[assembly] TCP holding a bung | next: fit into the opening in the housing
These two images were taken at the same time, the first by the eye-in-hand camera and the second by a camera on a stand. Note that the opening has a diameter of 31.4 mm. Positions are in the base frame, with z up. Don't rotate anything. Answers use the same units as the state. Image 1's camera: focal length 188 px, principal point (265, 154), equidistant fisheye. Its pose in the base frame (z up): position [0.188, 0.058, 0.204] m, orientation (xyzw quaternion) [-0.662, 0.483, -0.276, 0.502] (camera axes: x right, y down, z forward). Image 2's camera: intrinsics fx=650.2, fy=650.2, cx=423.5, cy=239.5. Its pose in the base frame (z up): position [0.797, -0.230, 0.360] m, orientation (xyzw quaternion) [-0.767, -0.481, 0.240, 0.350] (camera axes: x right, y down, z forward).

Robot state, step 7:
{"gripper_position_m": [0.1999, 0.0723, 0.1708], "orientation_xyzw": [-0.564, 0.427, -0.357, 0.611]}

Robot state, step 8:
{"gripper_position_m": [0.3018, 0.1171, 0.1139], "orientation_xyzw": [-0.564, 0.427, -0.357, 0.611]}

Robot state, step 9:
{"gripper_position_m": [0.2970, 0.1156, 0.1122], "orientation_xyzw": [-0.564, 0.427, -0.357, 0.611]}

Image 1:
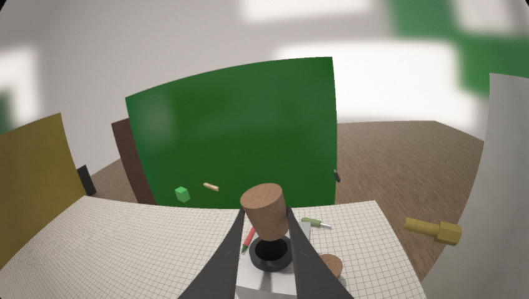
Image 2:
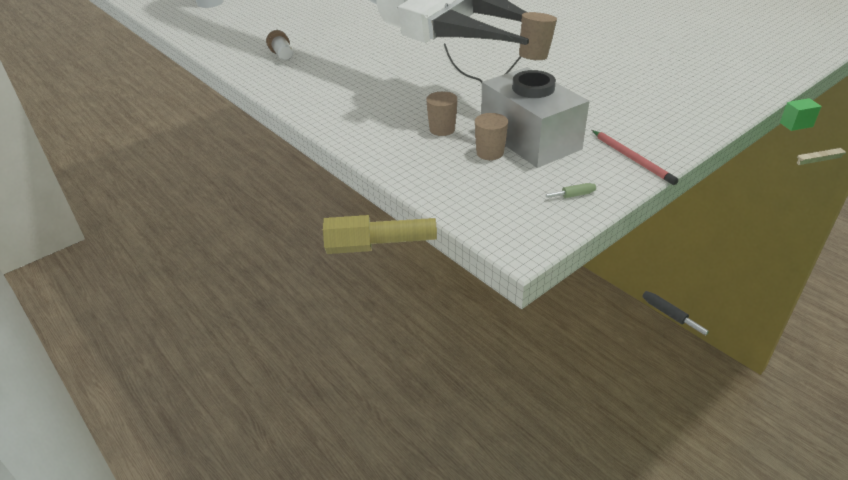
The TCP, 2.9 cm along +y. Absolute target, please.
[0.2970, 0.1446, 0.1122]
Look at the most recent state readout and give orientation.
[-0.564, 0.427, -0.357, 0.611]
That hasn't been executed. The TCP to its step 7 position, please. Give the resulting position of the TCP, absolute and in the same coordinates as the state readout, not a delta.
[0.1999, 0.0723, 0.1708]
